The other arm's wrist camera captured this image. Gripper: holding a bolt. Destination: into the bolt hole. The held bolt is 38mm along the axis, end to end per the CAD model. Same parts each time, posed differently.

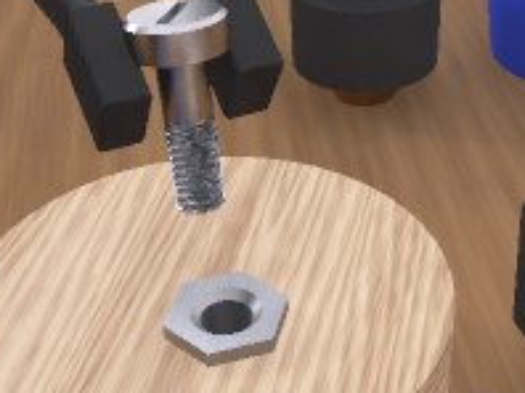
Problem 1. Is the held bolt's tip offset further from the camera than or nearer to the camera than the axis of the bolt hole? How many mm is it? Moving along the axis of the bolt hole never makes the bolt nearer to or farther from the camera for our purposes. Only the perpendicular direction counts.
6.8 mm further

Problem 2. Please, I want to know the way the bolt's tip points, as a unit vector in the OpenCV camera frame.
[0.10, 0.85, 0.52]

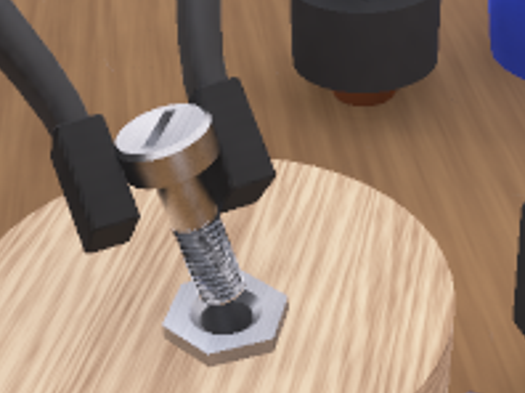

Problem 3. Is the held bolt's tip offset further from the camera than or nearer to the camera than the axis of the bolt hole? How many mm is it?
0.1 mm further

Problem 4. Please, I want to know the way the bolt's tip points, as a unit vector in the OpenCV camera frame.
[0.28, 0.76, 0.58]
